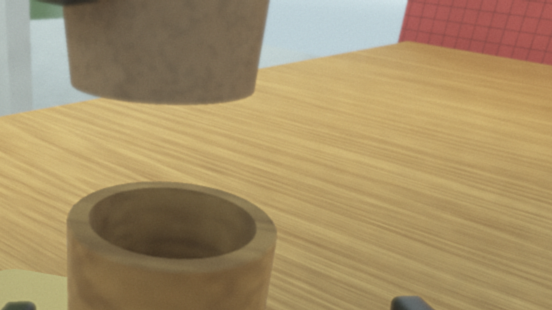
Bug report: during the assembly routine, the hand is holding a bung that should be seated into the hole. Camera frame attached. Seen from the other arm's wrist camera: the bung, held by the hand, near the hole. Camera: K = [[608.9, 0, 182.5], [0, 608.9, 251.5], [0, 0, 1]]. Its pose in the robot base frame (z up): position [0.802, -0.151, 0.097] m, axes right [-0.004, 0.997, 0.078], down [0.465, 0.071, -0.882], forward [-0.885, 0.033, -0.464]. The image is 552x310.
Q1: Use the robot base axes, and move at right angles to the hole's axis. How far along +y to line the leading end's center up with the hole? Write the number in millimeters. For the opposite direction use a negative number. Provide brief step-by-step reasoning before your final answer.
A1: Move right ≈ 3.4 mm, along [0.00, 1.00, 0.00]
Move farther from the camera ≈ 5.0 mm, along [-1.00, 0.00, 0.00]
y: 3.4 × 1.0 + 5.0 × 0.0 = 3.4 mm
So: 3.4
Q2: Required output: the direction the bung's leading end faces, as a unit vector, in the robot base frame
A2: [0.03, 0.03, -1.00]
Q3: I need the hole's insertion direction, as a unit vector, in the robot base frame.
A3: [0.00, 0.00, -1.00]
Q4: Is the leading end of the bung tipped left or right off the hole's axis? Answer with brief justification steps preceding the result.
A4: Leading end at [163, 84]
10 mm back along its center line: [165, 20]
If it were straight, that would be at [167, 21]
The difference has a component of 2.0 px left
At about 6.3 px/mm, that's 2.0 / 6.3 = 0.3 mm
Its top leans asin(0.3 / 10) = 2° that way, so its leading end points right
So: right
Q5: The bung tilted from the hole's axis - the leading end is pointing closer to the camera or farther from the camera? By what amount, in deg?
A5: 2° closer
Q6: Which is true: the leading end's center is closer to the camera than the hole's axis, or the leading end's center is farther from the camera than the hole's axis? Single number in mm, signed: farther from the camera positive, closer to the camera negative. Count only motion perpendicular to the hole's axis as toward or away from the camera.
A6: -5.0
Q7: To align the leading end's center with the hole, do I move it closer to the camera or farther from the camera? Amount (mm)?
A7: 5.0 mm farther
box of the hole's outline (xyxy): [88, 187, 256, 259]
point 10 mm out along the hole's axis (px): [176, 170]
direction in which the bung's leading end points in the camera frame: [-0.05, 0.90, 0.43]
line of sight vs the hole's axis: 65°
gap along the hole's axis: 26.6 mm
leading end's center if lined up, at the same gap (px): [183, 80]
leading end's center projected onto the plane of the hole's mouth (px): [154, 229]
